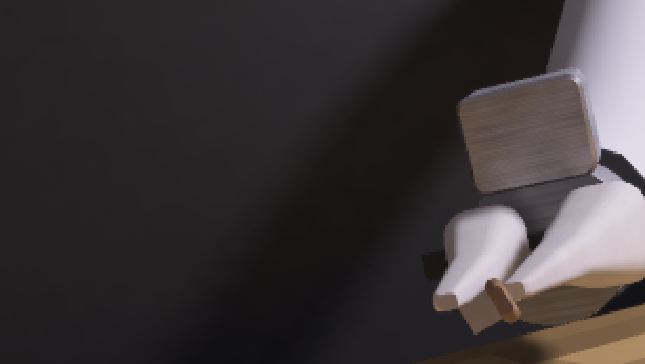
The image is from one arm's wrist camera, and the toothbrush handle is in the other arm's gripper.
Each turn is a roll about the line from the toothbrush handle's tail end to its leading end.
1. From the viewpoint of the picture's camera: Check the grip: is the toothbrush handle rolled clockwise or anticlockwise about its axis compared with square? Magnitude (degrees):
Anticlockwise, 21 deg
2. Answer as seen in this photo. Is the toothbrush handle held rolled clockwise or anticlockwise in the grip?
Anticlockwise
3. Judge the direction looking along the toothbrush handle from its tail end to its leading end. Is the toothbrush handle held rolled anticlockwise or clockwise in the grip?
Clockwise
